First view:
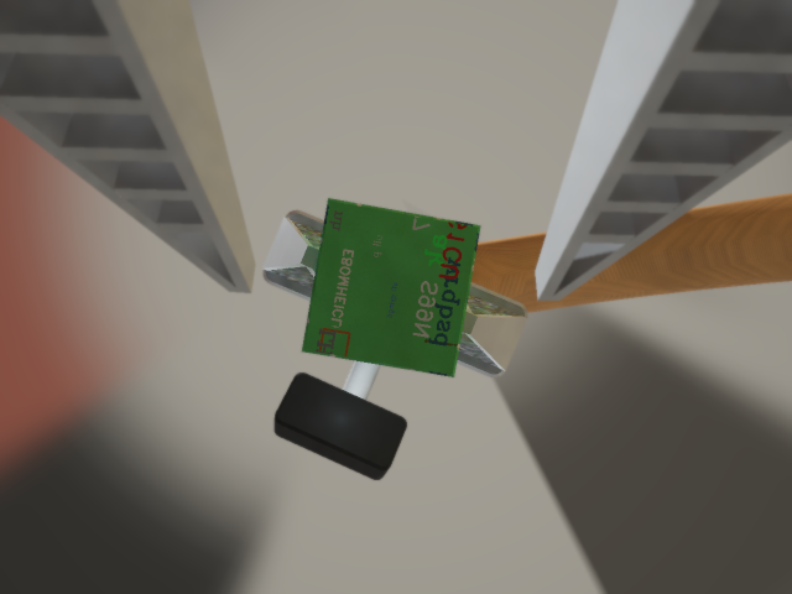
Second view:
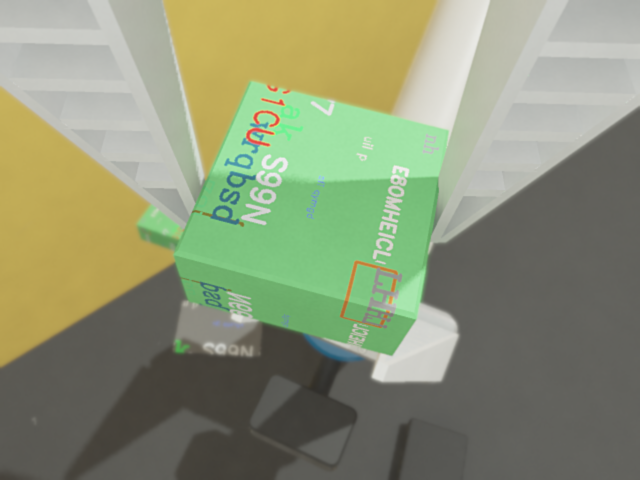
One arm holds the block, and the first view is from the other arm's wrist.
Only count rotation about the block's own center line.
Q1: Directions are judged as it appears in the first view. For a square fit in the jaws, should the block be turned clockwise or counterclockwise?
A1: Clockwise
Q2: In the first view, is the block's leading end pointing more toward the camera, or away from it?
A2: Toward
